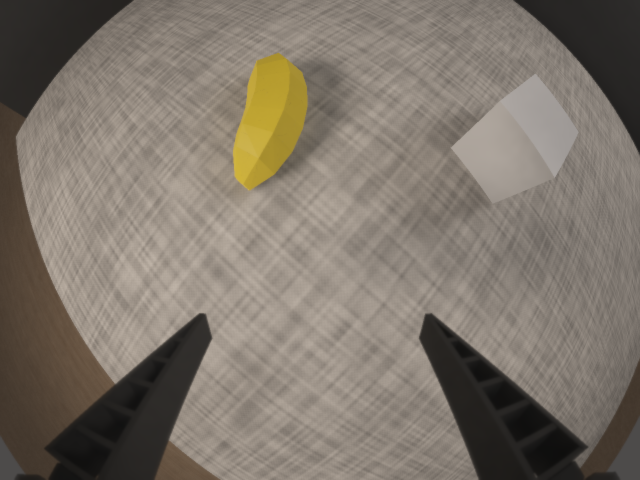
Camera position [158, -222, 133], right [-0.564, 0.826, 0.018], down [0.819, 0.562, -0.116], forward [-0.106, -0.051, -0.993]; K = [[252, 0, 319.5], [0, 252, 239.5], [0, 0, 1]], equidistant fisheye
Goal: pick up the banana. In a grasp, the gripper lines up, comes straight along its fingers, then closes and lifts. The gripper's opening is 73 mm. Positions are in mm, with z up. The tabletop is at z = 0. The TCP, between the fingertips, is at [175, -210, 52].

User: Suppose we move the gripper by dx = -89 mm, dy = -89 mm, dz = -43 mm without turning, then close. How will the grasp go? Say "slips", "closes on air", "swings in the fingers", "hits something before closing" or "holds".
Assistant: holds
